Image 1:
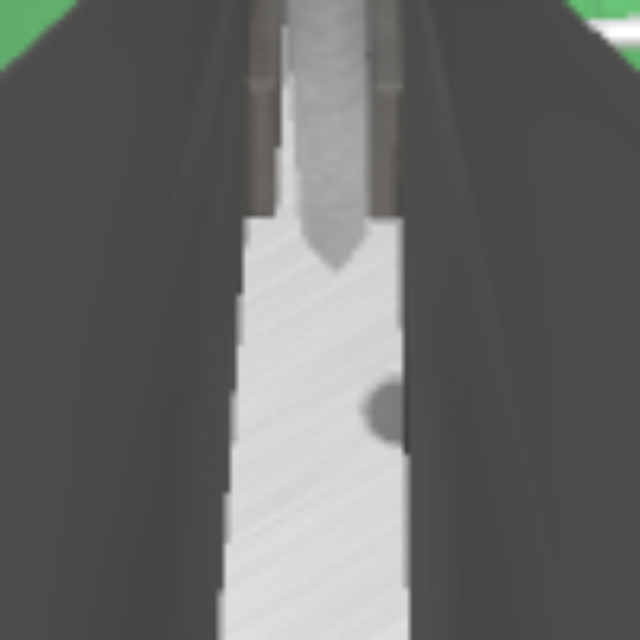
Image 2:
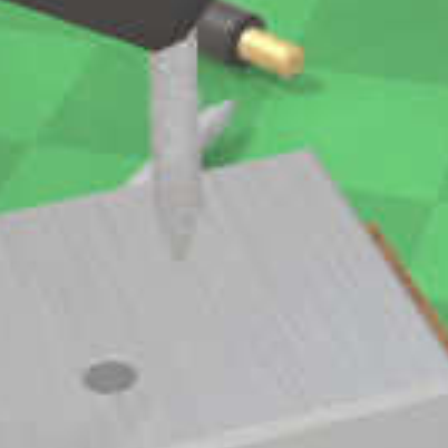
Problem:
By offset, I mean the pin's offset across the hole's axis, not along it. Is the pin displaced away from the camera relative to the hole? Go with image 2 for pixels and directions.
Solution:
Yes

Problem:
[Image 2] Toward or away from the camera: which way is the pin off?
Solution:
Away from the camera

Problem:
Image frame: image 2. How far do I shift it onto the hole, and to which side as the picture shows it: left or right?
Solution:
7.3 mm to the left

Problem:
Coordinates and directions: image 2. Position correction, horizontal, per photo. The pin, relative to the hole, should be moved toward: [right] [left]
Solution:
Left

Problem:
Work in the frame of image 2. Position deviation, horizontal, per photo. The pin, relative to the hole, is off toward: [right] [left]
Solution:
Right
